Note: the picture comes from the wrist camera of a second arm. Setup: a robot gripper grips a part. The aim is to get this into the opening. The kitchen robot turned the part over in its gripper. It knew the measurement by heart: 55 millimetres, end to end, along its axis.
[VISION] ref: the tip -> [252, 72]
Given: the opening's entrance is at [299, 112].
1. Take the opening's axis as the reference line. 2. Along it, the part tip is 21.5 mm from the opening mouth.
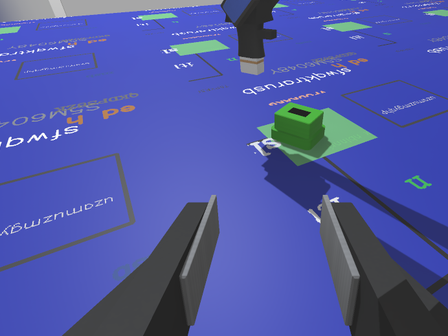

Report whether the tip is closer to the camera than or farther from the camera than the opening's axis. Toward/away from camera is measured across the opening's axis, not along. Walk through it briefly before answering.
Tip at [252, 72], opening at [299, 112]
Gap along the axis ≈ 21.5 mm
Pushed straight in, it lands at [253, 106]
Its miss has a component of 5.4 px farther from the camera
Scale that way ≈ 0.72 px/mm
Offset = 5.4 / 0.72 = 7.5 mm
=> Farther
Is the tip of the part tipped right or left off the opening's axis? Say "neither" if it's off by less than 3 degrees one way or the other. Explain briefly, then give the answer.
Tip at [252, 72]
20 mm back along its center line: [250, 34]
If it were straight, that would be at [251, 34]
The difference has a component of 1.0 px left
At about 1.86 px/mm, that's 1.0 / 1.86 = 0.5 mm
Its back end leans asin(0.5 / 20) = 1° that way, so its tip points right
=> neither
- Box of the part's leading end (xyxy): [241, 69, 263, 75]
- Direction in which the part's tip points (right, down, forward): [0.03, 0.80, 0.59]
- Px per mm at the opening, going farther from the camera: 0.8
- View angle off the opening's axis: 64 degrees
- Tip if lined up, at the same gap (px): [301, 76]
